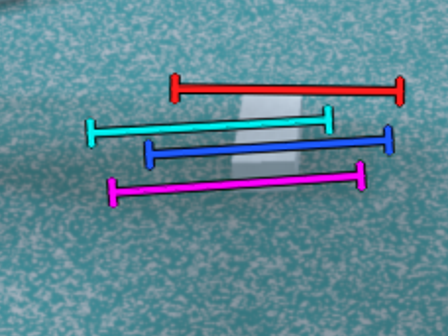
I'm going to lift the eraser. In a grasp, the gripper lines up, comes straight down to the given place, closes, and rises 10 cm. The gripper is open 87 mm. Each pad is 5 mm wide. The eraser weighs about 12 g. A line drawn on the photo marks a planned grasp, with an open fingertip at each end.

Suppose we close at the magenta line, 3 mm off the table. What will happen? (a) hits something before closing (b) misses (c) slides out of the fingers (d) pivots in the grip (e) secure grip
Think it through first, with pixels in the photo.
Open fingertips: [112, 192] and [360, 175]
Way in: clear.
The fingers overlap it by 9 mm from their tips.
They meet a corner or a slope.
That's too steep for friction to hold.
Answer: c
